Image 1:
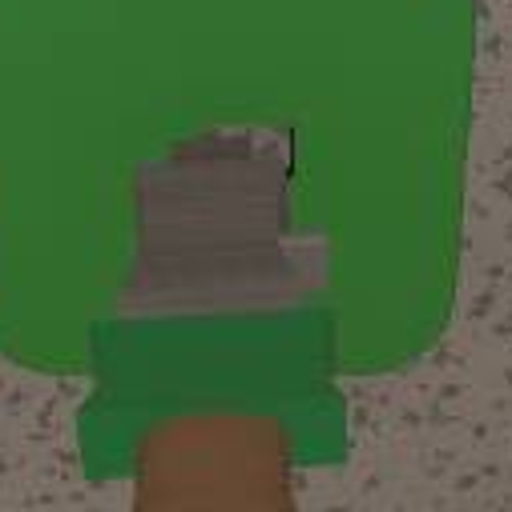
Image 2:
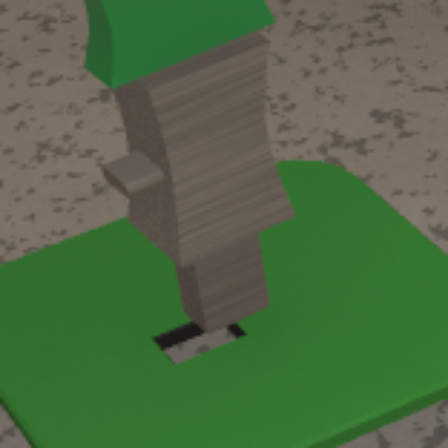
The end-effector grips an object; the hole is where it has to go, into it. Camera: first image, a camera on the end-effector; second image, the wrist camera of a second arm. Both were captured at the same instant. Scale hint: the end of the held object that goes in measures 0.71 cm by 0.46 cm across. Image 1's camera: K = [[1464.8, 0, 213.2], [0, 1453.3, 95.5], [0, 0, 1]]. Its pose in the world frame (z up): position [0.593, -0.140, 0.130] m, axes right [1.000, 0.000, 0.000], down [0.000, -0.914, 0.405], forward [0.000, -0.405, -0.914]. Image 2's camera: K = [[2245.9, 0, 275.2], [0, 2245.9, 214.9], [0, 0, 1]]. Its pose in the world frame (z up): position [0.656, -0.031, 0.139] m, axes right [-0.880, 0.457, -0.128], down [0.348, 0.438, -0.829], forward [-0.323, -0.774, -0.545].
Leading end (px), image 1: (213, 160)
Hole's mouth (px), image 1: (250, 152)
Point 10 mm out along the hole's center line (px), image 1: (252, 204)
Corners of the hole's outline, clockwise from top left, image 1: (208, 127), (292, 127), (291, 176), (208, 176)
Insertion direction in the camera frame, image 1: [0.00, -0.40, 0.91]
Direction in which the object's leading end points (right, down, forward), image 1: [0.00, -0.40, 0.91]
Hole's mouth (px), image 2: (199, 336)
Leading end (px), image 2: (227, 311)
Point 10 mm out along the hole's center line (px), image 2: (183, 251)
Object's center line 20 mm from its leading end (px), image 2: (196, 137)
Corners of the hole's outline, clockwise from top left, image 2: (154, 338), (222, 310), (244, 334), (175, 362)
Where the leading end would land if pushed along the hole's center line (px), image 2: (229, 323)
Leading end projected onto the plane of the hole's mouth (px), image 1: (213, 152)

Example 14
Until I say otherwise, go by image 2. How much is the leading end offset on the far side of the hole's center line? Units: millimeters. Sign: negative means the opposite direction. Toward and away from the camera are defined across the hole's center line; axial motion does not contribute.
1.2

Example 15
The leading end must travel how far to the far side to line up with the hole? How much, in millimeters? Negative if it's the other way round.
-1.2

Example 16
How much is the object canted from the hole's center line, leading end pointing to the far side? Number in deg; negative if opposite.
0

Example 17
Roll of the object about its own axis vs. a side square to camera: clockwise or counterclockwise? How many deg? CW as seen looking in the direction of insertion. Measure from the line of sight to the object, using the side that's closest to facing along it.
25 degrees counterclockwise

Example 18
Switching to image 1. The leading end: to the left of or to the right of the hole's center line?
Left
